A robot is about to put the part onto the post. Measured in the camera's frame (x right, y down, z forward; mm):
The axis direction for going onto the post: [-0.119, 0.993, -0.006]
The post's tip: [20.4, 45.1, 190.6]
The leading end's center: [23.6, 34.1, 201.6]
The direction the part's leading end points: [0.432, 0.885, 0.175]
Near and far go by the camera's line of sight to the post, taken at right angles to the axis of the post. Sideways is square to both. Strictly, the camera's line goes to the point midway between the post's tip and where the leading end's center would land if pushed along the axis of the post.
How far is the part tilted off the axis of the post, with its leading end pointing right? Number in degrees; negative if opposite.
30.3
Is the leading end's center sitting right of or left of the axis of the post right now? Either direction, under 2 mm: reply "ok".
ok
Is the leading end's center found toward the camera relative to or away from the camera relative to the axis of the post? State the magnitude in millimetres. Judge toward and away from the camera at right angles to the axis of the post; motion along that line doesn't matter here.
Away, 11.0 mm
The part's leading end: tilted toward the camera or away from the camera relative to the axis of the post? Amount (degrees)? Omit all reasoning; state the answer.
Away, 16.8 degrees
